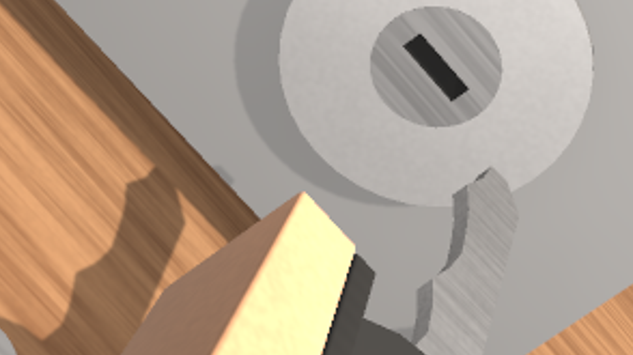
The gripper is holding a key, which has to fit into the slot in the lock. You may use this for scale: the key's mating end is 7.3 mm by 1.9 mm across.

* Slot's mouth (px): [436, 67]
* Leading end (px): [492, 178]
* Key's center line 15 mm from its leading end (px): [465, 266]
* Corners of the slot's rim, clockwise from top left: [402, 45], [420, 32], [469, 89], [451, 101]
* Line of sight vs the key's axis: 33°
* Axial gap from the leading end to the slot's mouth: 6 mm
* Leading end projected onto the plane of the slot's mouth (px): [496, 152]
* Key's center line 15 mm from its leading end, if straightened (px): [478, 259]

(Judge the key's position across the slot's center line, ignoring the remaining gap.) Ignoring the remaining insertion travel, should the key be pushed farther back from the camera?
No.

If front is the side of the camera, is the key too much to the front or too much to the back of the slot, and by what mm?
Too much to the back, 8 mm.

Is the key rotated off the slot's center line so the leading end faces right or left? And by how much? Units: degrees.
4° right

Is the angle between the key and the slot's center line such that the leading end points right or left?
Right

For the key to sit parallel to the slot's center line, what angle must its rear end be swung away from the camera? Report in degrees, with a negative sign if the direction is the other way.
-4

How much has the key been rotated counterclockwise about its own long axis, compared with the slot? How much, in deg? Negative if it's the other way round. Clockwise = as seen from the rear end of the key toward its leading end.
3

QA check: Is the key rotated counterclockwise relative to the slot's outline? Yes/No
Yes

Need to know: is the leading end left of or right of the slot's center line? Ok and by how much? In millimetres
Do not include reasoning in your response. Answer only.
8 mm right
